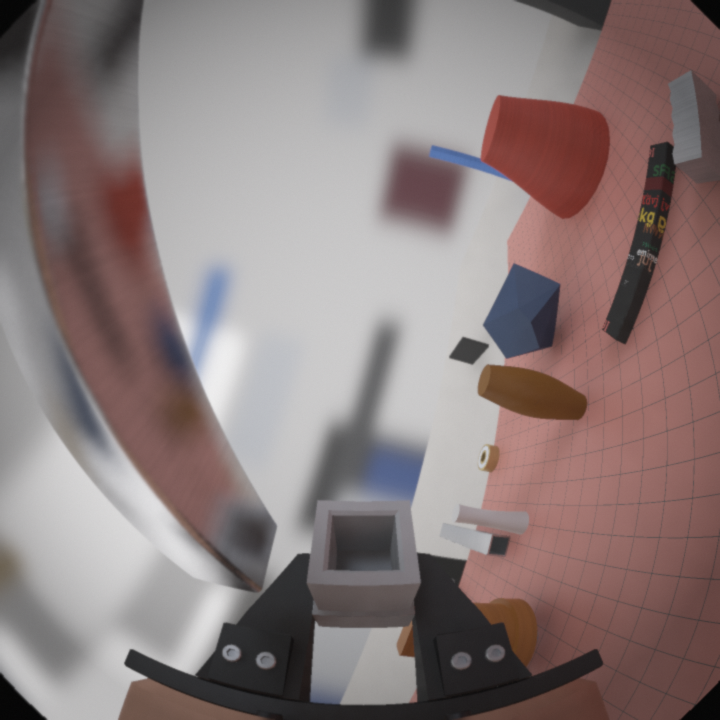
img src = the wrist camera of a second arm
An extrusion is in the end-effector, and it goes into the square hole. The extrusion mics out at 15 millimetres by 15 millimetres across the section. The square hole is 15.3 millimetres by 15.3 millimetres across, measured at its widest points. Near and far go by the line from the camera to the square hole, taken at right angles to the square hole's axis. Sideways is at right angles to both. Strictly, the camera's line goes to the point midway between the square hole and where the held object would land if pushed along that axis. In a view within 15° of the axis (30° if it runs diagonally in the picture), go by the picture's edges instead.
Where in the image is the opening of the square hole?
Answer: (363, 540)
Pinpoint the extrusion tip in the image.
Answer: (233, 550)
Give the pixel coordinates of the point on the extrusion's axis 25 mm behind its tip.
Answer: (161, 464)
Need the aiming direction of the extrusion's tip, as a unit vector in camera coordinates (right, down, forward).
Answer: [0.10, 0.87, 0.48]
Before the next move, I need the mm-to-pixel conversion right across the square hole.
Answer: 4.4
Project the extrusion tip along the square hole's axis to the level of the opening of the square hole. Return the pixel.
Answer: (249, 574)
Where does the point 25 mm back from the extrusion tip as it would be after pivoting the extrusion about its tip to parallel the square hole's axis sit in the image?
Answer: (181, 456)
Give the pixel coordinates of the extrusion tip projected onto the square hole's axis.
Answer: (363, 513)
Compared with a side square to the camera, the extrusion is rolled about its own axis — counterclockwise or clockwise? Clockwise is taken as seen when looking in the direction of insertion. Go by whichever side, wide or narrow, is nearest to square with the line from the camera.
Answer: Counterclockwise
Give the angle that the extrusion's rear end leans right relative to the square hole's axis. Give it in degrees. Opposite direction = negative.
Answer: -7
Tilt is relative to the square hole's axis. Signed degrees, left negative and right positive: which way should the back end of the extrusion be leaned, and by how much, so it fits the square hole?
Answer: +7°
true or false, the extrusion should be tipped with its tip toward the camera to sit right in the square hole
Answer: true
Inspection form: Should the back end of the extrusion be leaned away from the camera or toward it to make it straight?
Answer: The back end should be leaned 2° away from the camera.
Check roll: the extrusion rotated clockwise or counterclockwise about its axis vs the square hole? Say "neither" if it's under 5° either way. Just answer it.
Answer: neither
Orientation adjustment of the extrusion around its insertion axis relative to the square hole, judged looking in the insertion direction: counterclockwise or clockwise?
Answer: counterclockwise
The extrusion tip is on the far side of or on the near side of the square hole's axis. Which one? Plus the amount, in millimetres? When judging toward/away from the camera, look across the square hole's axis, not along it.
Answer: 1.7 mm to the near side
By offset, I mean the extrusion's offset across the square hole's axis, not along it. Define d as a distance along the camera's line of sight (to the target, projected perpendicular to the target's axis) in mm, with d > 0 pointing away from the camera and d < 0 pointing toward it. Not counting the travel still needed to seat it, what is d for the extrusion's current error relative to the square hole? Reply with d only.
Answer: -1.7
